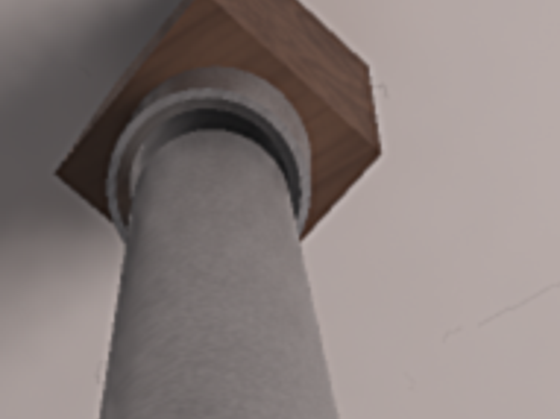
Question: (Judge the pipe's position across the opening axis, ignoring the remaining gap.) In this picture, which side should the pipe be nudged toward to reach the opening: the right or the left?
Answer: It should be nudged toward the left.
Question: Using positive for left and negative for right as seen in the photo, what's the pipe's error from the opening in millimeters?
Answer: -1 mm
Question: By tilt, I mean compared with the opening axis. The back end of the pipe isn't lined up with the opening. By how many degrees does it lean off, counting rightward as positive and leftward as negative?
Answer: +4°
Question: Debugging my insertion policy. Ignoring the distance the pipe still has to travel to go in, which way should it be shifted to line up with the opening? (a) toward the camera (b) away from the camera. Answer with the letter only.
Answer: a
